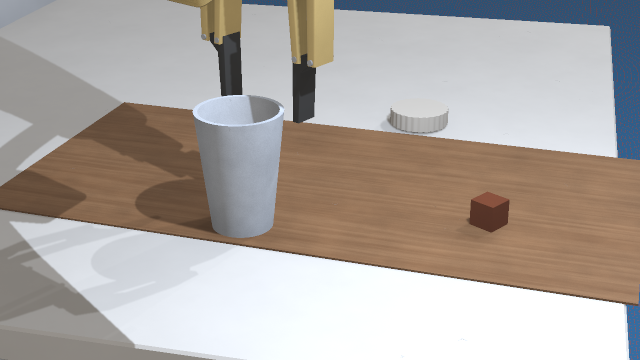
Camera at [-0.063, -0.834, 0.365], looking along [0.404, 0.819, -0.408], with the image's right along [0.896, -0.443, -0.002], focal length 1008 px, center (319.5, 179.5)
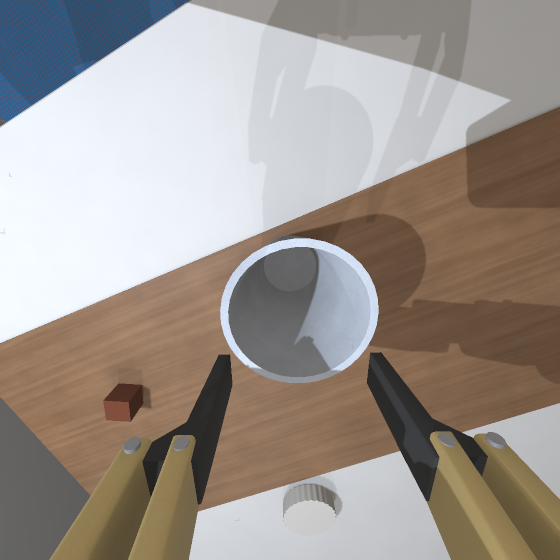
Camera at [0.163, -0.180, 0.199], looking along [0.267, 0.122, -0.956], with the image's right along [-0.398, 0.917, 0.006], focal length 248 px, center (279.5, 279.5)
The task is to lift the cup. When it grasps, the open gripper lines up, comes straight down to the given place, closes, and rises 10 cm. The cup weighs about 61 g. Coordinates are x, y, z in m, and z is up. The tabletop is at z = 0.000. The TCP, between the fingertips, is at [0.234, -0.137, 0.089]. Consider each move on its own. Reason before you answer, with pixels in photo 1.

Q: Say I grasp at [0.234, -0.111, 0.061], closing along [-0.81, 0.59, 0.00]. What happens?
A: Open fingertips: [213, 128] and [297, 133]
Their height above the table: 0.061 m
Way in: clear.
Between the pads: nothing. They close 0.006 m to the side of it.
Answer: The fingers miss it, and close on air.

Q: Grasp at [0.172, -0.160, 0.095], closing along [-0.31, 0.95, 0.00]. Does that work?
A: Open fingertips: [174, 111] and [233, 136]
Their height above the table: 0.095 m
Way in: clear.
The fingers overlap it by 0.003 m from their tips.
They meet a corner or a slope.
That's too steep for friction to hold.
Answer: No.
